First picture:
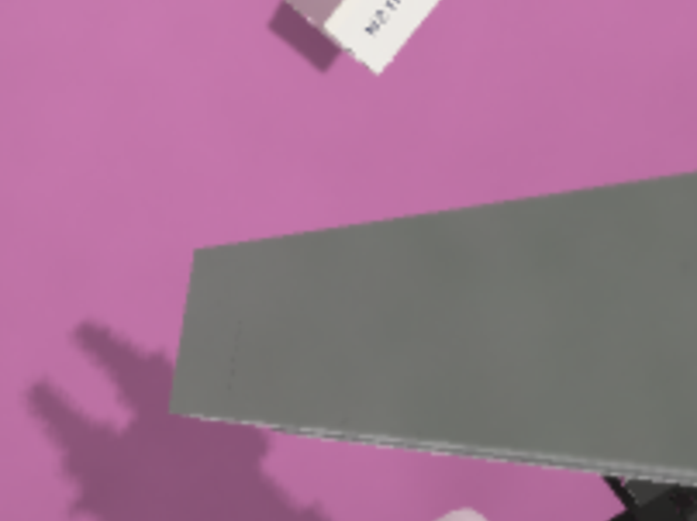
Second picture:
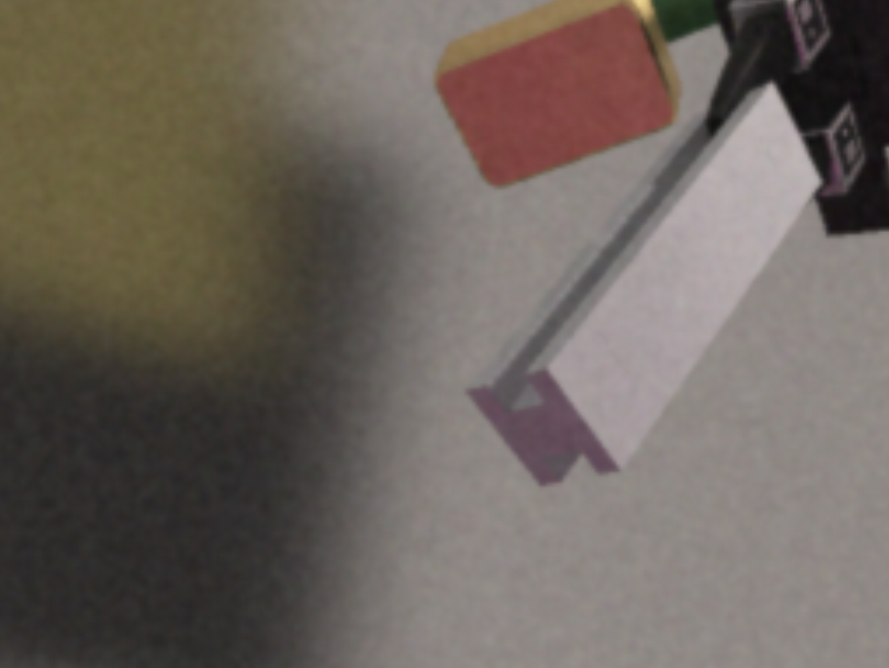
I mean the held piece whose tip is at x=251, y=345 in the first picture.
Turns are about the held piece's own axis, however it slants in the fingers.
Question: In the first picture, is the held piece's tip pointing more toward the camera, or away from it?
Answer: away
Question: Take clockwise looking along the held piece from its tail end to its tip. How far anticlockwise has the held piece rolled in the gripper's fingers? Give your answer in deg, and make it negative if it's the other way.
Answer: -10
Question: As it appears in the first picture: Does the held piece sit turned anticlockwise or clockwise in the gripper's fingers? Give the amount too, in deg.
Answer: clockwise, 10°
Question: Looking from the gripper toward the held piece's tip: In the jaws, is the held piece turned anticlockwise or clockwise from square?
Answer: clockwise
